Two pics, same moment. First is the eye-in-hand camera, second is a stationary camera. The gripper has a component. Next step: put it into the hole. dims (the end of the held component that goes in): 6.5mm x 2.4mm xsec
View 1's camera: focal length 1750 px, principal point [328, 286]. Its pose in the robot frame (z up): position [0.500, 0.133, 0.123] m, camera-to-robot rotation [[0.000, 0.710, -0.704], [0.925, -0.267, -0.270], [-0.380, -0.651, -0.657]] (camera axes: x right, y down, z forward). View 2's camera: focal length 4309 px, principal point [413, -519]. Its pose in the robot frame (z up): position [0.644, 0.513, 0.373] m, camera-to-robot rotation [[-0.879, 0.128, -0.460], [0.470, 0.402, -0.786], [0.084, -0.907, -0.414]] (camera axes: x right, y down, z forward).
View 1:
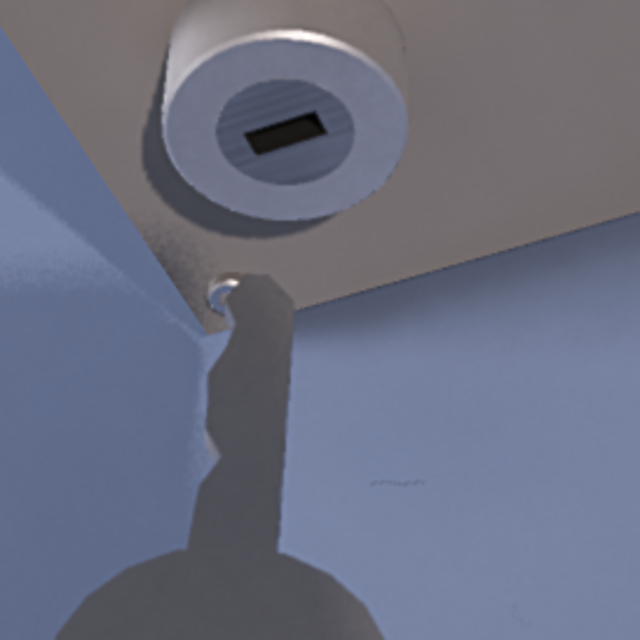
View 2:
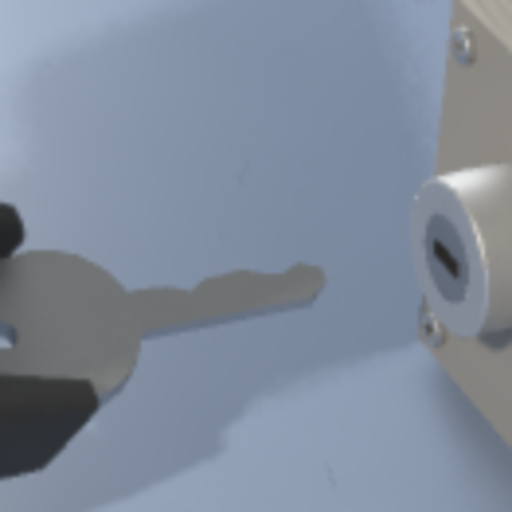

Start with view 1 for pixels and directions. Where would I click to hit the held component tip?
[256, 284]
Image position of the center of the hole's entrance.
[285, 133]
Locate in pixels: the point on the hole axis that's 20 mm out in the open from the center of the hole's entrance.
[281, 291]
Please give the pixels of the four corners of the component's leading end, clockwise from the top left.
[244, 273], [268, 274], [269, 294], [245, 293]
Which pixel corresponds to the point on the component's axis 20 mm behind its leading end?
[239, 471]
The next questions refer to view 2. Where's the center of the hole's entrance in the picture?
[446, 258]
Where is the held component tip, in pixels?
[322, 278]
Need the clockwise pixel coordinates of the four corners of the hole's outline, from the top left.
[435, 235], [460, 263], [458, 281], [433, 253]
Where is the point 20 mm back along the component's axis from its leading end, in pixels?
[188, 304]
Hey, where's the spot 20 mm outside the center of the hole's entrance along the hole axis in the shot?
[318, 289]
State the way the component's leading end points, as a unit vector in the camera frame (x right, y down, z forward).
[0.89, -0.10, 0.44]
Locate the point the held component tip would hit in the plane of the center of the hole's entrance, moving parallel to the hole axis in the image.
[438, 250]
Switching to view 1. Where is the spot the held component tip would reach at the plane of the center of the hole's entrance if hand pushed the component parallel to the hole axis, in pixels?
[262, 141]
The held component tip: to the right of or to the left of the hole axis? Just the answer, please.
left
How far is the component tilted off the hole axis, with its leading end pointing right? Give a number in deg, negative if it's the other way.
2
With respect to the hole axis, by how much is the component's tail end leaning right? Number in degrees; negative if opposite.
-2
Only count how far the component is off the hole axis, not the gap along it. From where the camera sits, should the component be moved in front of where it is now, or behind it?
in front
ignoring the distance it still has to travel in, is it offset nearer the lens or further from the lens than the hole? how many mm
further from the lens, 1.0 mm
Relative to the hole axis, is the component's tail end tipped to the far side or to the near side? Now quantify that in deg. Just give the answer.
0°
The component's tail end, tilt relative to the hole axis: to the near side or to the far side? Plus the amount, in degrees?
0°
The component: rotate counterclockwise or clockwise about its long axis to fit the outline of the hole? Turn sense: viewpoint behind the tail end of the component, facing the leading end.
counterclockwise
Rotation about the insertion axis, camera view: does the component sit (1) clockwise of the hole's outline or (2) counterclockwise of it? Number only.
1
